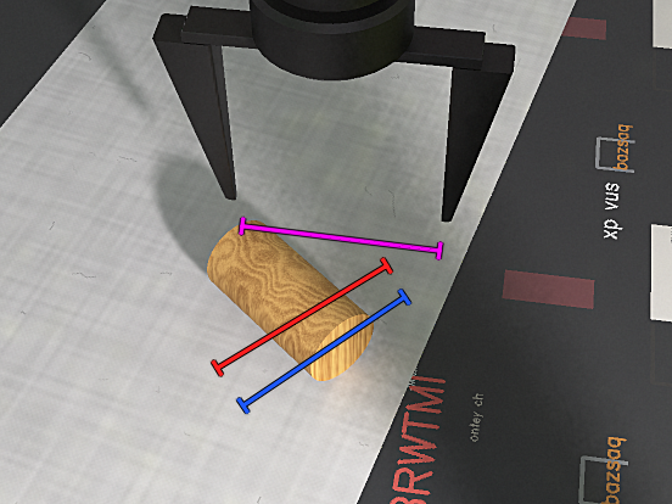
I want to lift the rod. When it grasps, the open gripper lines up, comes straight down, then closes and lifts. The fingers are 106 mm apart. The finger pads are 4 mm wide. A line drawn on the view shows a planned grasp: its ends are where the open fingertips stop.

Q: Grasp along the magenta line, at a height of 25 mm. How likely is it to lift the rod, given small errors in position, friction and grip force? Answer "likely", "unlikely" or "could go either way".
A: unlikely
